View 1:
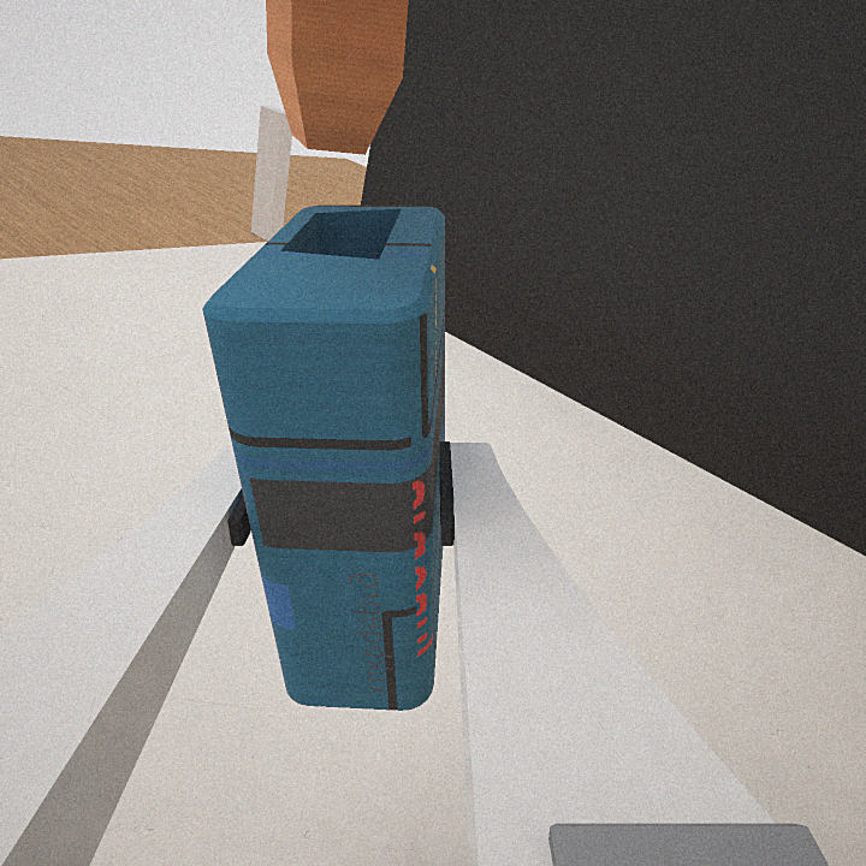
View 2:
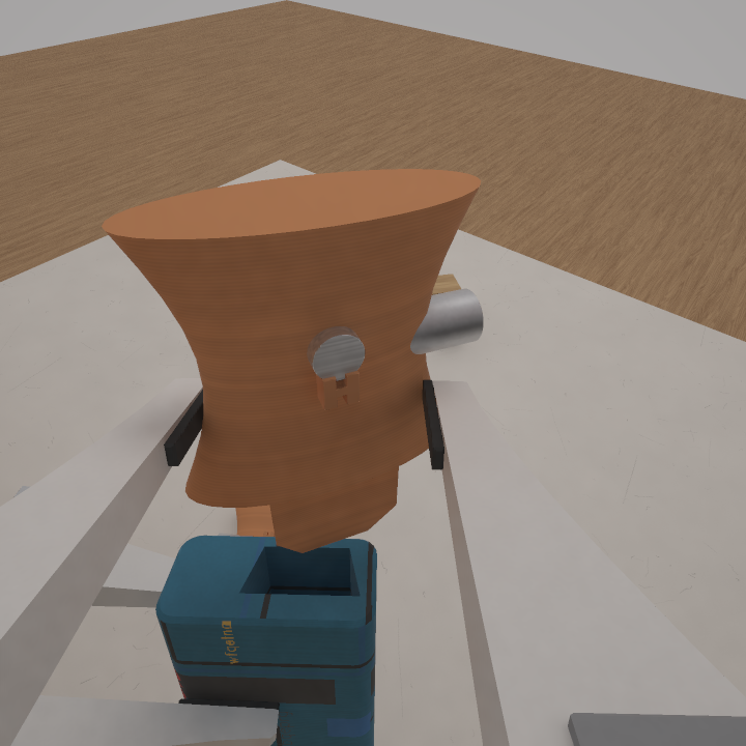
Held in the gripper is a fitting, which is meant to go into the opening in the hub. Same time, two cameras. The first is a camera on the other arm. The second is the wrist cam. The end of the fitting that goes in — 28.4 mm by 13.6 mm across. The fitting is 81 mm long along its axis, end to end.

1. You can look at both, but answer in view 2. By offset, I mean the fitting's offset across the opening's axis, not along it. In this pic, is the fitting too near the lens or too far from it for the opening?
Too far
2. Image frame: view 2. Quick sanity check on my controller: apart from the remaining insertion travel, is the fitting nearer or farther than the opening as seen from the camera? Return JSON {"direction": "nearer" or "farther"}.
{"direction": "farther"}
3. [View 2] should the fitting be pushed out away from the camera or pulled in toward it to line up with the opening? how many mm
pulled in toward the camera, 2 mm
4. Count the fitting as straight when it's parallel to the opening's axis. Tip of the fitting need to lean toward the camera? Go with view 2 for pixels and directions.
Yes
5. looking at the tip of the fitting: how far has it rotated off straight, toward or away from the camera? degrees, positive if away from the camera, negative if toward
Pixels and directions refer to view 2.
+6.8°
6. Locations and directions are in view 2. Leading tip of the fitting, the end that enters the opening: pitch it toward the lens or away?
Toward the lens
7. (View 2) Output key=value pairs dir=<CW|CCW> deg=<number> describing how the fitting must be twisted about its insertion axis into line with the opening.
dir=CW deg=24.0
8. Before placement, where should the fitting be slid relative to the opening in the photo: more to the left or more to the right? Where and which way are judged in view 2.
It should be slid more to the left.
